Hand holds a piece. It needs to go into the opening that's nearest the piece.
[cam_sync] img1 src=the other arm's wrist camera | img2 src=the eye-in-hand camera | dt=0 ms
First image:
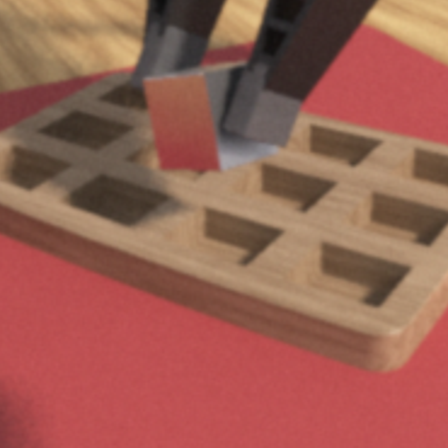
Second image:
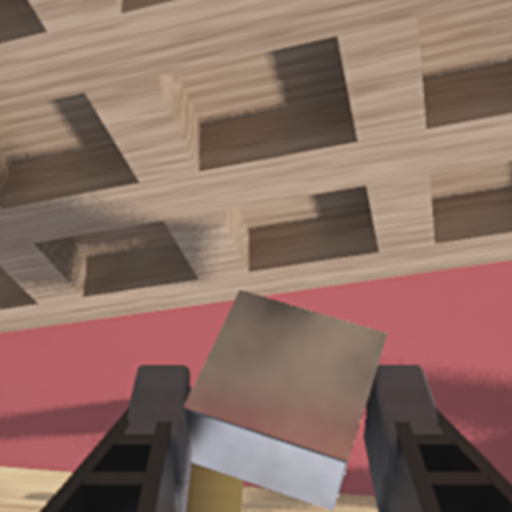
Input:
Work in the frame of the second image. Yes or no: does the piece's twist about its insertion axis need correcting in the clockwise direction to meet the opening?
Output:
No
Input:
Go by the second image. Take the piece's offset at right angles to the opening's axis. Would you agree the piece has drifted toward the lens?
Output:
No
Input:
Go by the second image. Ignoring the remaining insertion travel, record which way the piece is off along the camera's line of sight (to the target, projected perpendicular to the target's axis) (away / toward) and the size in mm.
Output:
Away, 1.7 mm
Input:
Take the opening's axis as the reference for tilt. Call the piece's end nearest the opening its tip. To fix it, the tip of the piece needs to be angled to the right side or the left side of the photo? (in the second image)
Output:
It needs to be angled to the left side.
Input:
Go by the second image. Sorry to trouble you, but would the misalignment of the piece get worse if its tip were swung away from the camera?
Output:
Yes
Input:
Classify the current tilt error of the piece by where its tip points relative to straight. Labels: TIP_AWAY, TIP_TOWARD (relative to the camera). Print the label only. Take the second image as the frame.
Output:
TIP_AWAY
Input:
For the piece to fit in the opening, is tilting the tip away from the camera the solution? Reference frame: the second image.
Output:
No
